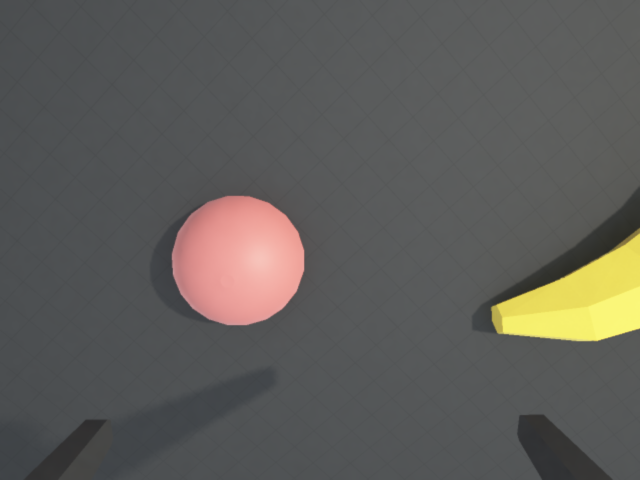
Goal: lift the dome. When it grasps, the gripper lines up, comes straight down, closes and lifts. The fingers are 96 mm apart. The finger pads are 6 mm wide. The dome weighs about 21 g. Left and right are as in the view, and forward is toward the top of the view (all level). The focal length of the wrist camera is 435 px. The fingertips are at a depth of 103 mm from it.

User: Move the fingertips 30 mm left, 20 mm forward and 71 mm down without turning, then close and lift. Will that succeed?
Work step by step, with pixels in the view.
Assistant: Open fingertips: (110, 259) and (362, 257)
Their height above the table: 5 mm
Way in: clear.
The fingers overlap it by 20 mm from their tips.
Width at the pads: 48 mm
Once gripped, the pads press on it about 15° from head-on.
Weight: about 21 g
Center of mass: (235, 267), 2 mm horizontally from the middle of where it's gripped
The pads can hold that.
Answer: Yes

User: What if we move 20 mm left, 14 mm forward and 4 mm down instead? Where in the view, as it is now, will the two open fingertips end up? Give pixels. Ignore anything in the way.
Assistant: (27, 365) and (434, 361)

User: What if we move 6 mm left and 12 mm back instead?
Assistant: (94, 472) and (489, 467)

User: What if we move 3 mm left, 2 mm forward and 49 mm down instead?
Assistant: (167, 327) and (446, 325)

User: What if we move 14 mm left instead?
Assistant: (53, 429) and (461, 424)
